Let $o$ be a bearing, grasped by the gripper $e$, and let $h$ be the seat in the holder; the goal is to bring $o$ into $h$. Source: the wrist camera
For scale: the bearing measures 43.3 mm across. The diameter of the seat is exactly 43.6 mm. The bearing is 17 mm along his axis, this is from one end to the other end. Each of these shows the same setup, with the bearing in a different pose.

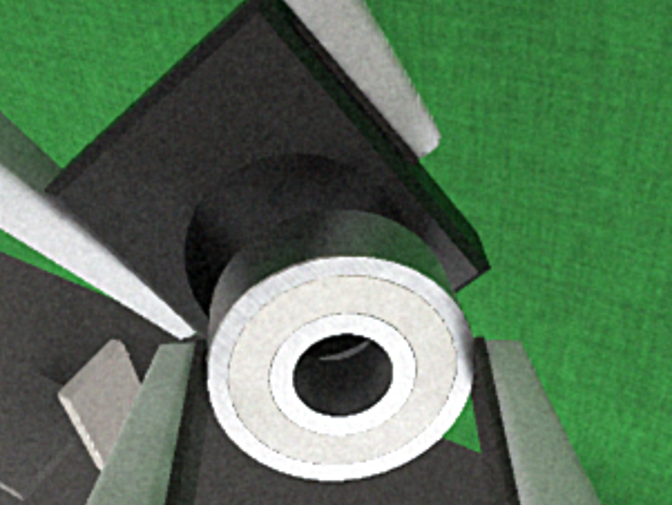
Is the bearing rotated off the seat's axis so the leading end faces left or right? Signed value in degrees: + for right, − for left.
-6
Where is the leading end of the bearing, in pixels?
[332, 321]

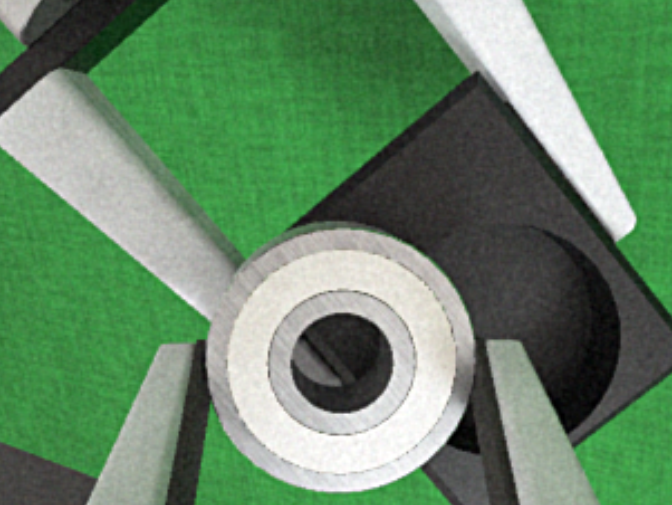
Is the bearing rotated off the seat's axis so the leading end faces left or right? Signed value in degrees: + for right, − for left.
-4
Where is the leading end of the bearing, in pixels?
[335, 341]
